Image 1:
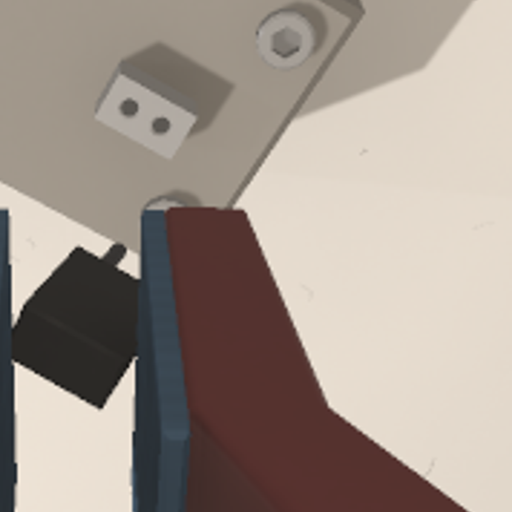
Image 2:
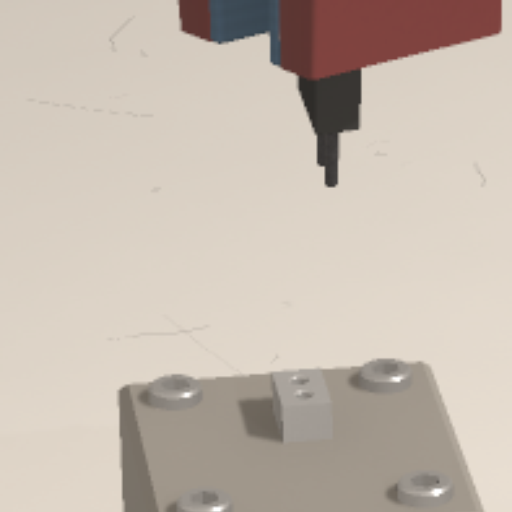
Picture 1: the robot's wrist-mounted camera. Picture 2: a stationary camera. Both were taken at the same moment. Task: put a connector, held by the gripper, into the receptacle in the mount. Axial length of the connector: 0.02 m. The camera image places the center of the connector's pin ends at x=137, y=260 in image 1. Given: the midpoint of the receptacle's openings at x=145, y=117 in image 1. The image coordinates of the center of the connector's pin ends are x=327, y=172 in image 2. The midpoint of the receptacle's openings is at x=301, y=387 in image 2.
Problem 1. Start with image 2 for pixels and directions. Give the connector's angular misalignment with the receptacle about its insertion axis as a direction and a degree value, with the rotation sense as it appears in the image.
anticlockwise 5.0 deg

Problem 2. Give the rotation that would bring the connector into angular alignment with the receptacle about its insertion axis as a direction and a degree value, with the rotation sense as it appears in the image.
clockwise 5.0 deg

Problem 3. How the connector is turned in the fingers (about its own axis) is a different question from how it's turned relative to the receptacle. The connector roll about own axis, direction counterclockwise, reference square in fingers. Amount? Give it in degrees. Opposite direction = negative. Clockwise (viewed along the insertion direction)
-24.5

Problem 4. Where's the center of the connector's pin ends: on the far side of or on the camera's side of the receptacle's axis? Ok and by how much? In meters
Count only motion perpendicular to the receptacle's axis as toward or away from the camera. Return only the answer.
far side, 0.0022 m

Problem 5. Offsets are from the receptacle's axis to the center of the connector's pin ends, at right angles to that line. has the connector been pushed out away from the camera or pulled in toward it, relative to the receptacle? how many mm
pushed out away from the camera, 2.2 mm

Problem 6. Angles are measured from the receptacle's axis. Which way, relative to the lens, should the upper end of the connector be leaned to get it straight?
Away from the lens
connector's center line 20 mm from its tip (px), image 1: x=64, y=356
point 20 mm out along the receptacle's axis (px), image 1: x=139, y=205
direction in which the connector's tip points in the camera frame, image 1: [0.28, -0.42, 0.86]
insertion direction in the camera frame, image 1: [0.05, -0.55, 0.83]
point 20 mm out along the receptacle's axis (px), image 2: x=297, y=206
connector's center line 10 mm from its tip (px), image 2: x=329, y=91
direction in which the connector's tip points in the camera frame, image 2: [0.03, 0.74, 0.67]
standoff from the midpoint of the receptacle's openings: 0.0227 m
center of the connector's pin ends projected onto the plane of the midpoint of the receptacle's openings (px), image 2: x=331, y=377
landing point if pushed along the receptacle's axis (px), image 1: x=144, y=154
